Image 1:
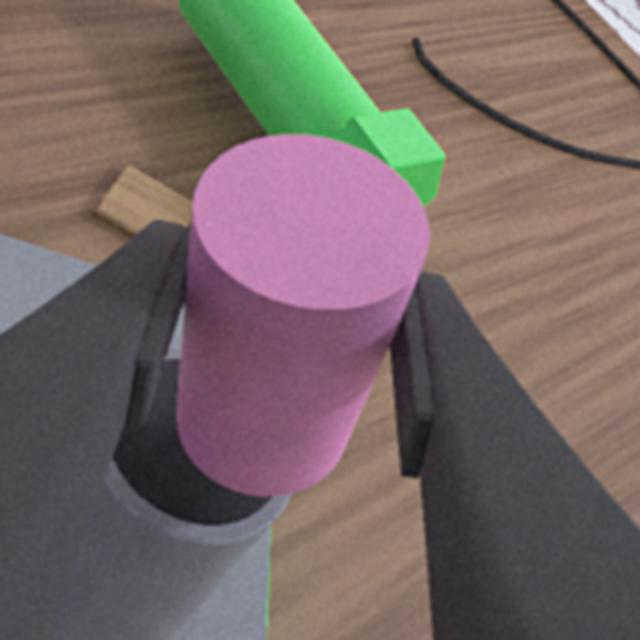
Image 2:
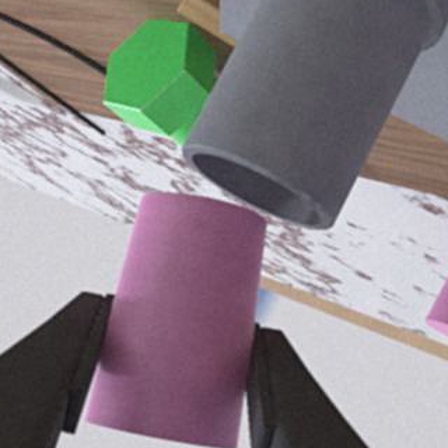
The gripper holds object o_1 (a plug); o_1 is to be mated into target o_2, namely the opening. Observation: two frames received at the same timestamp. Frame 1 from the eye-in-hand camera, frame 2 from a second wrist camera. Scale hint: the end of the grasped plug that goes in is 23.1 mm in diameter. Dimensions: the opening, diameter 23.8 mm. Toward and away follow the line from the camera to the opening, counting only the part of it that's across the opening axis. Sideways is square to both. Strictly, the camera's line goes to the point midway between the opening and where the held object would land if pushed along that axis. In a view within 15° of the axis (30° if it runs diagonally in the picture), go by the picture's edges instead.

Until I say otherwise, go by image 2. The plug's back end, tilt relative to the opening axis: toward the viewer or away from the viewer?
Toward
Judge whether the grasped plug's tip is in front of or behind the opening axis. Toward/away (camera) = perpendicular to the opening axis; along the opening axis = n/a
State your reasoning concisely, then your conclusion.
Image 2: leading end at [204, 211], opening at [255, 190]
Image 1: leading end at [263, 419], opening at [196, 438]
Let g be the gap along the axis, d the offset away from image 2's camera, and s the offset to the right in image 2
s ≈ -5.9 mm
In image 2 it looks 7.0 mm out along the axis: 0.98 g + 0.22 d = 7.0
In image 1 it looks 6.5 mm out along the axis: 0.63 g + 0.73 d - 0.26 s = 6.5
Solving: g = 7.0 mm, d = 0.8 mm
So: Behind
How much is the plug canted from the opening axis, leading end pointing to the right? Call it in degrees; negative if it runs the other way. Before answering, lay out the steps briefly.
Leading end at [204, 211]
30 mm back along its center line: [168, 393]
If it were straight, that would be at [118, 375]
The difference has a component of 52.8 px to the right
At about 6.29 px/mm, that's 52.8 / 6.29 = 8.4 mm
Its back end leans asin(8.4 / 30) = 16° that way, so its leading end points to the left
So: -16
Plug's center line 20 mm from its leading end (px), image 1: [288, 317]
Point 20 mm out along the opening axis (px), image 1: [263, 345]
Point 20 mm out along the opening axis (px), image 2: [199, 298]
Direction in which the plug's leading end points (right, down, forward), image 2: [0.19, -0.97, 0.17]
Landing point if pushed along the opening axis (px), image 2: [223, 174]
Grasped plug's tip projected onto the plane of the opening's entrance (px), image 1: [240, 449]
